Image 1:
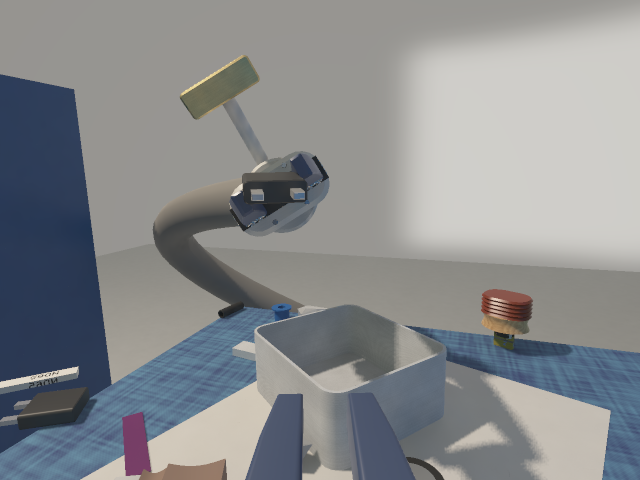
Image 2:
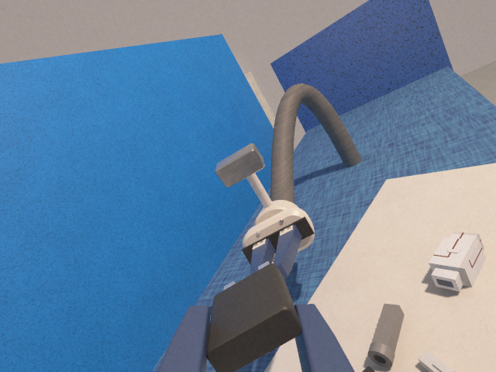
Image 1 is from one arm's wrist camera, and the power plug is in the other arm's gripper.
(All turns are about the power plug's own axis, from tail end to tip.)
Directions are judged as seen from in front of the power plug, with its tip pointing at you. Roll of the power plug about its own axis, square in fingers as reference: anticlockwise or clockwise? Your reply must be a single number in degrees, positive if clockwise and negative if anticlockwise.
+31
